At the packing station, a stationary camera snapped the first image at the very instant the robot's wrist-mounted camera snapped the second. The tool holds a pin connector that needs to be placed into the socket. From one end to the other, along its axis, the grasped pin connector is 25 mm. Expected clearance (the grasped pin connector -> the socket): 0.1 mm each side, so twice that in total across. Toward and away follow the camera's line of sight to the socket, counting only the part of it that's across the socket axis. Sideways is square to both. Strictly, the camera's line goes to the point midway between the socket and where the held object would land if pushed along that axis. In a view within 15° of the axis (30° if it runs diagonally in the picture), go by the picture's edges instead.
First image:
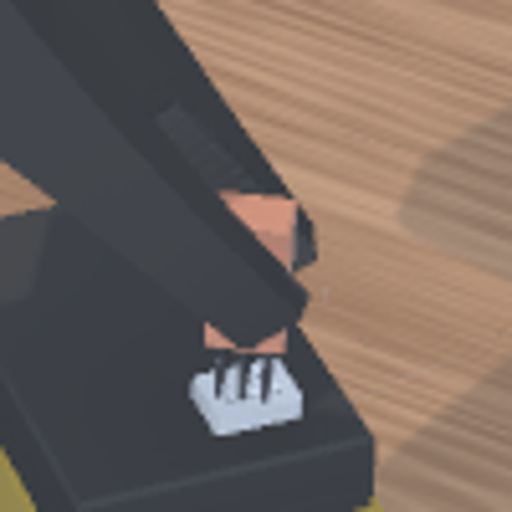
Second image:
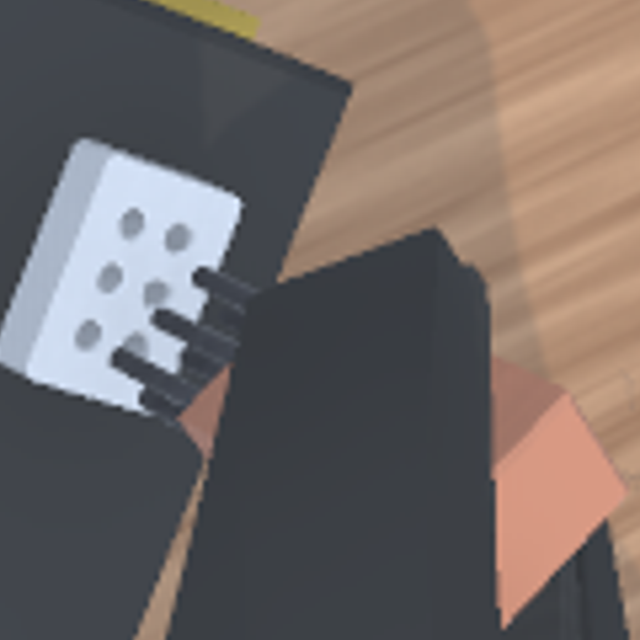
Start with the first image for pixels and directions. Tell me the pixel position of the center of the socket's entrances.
(247, 387)

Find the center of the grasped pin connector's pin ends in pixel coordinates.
(243, 390)

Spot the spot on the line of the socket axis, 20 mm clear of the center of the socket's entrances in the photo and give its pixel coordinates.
(256, 242)

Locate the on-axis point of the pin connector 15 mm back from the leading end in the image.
(249, 281)

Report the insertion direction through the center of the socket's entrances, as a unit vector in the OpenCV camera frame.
[-0.06, 0.85, 0.53]

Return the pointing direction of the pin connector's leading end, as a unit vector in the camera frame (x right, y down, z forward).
[-0.06, 0.85, 0.53]

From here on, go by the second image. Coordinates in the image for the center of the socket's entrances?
(135, 287)

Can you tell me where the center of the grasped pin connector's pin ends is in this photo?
(174, 337)

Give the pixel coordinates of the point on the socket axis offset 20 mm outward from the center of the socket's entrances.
(417, 429)

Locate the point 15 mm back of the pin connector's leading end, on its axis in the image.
(383, 444)

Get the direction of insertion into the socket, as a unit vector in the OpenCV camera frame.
[-0.64, -0.29, 0.71]

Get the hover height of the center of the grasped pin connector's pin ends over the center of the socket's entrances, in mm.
1

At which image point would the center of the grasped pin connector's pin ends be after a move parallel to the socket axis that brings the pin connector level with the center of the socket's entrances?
(156, 328)

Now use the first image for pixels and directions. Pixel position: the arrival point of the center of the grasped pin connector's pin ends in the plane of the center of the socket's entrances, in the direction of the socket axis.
(242, 400)

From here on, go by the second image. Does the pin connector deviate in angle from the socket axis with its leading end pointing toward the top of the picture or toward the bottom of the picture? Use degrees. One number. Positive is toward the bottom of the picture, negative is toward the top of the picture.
0

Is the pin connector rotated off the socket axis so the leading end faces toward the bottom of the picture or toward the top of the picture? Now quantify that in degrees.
0°

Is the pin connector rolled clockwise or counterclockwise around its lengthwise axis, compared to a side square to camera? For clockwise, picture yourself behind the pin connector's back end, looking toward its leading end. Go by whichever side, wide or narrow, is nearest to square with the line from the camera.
clockwise

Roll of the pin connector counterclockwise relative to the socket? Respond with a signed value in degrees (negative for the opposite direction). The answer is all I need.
-30

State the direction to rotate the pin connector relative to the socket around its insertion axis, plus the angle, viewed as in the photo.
counterclockwise, 30°

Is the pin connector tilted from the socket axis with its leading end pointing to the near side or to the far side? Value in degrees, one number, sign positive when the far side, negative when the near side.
0

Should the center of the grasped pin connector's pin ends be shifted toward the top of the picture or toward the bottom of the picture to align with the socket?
up

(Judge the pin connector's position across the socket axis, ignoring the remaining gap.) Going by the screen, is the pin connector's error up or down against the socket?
The error is down on the screen.

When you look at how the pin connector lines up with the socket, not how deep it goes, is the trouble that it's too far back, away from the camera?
Yes

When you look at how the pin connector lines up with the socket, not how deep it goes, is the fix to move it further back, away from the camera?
No

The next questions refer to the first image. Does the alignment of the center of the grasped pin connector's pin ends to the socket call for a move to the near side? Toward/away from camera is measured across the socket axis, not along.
no
